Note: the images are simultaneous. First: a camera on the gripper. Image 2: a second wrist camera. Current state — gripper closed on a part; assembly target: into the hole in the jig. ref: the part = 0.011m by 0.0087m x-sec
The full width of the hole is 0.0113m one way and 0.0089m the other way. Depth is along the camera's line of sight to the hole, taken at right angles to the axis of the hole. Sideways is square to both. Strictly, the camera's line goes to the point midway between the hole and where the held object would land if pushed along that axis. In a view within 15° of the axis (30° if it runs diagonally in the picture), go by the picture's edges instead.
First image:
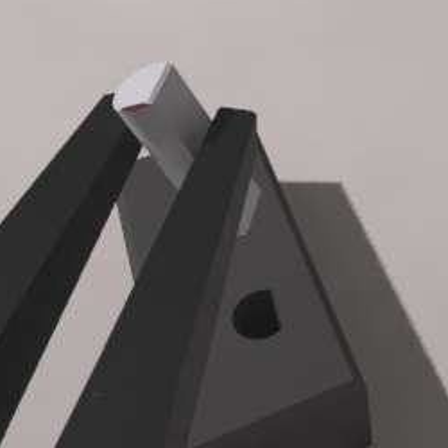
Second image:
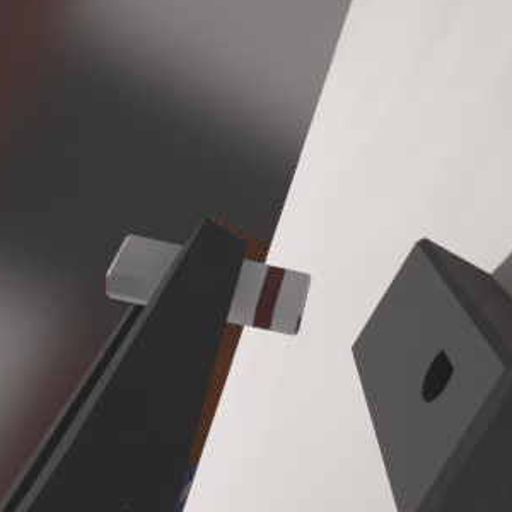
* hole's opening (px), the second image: (438, 373)
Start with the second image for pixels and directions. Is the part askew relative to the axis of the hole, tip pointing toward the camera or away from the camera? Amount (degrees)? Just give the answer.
13° toward
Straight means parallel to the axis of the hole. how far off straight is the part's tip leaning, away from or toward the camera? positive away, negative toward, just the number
-13°
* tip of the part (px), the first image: (240, 215)
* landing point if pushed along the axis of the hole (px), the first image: (260, 311)
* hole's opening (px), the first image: (261, 313)
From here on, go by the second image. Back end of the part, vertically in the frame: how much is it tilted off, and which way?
14°, down
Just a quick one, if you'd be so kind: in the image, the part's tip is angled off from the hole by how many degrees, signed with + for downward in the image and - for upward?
-14°
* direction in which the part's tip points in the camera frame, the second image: [0.96, 0.23, 0.13]
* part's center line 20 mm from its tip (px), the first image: (183, 138)
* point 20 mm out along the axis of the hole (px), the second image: (345, 326)
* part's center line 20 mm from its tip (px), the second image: (189, 280)
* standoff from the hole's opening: 28.0 mm
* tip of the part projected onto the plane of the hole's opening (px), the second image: (437, 372)
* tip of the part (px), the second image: (305, 305)
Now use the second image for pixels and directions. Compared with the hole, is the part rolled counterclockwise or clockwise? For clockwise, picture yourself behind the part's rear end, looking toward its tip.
clockwise
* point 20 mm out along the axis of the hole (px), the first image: (247, 247)
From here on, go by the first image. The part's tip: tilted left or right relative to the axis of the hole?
right
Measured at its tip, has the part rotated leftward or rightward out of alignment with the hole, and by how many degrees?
Rightward, 18°
